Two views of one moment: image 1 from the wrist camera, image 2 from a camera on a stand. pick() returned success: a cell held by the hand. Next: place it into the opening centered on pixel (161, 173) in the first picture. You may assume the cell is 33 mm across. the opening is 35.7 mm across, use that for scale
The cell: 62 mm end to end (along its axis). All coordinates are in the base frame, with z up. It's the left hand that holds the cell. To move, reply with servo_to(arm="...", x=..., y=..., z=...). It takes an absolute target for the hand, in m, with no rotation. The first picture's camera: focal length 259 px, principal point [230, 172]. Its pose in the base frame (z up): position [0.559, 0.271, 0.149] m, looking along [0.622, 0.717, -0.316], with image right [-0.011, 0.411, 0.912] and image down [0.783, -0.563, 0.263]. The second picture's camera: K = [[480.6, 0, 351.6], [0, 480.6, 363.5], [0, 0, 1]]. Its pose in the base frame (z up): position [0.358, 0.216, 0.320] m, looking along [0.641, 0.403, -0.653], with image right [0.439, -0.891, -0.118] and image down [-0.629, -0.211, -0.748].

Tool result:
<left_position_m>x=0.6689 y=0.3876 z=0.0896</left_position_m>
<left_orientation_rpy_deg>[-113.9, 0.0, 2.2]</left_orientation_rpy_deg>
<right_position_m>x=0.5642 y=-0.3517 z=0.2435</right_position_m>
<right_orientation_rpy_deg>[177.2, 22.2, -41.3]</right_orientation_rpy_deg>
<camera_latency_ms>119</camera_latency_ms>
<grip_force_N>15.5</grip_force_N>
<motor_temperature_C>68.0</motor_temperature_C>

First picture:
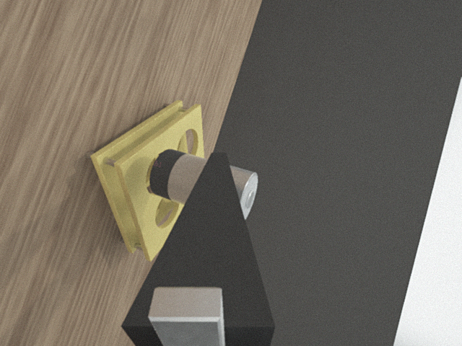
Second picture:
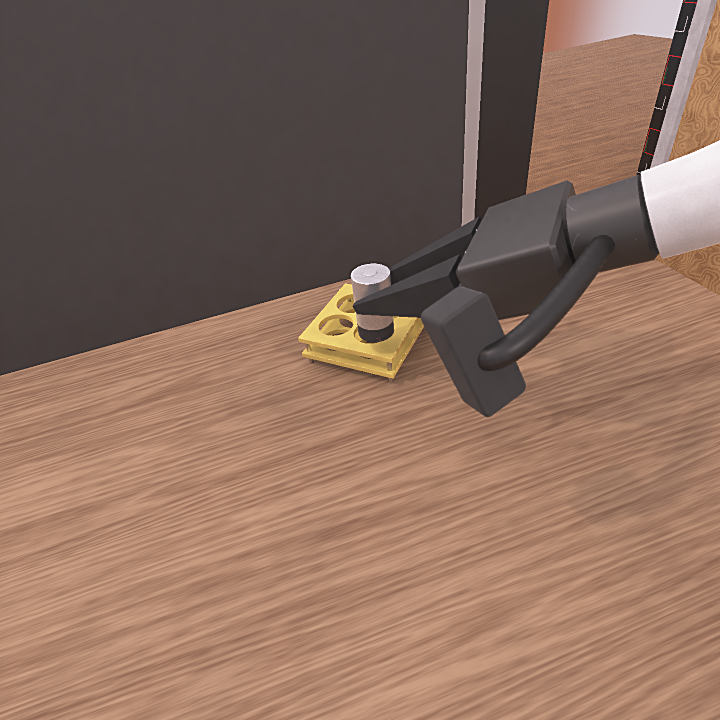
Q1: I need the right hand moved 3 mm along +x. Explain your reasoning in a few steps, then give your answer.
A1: Now at x=0.5642 y=-0.3517 z=0.2435
Move by x=0.0030 y=0.0000 z=0.0000
x: 0.5642 + 0.0030 = 0.5672
y: -0.3517 + 0.0000 = -0.3517
z: 0.2435 + 0.0000 = 0.2435
=> servo_to(arm="right", x=0.5672, y=-0.3517, z=0.2435)
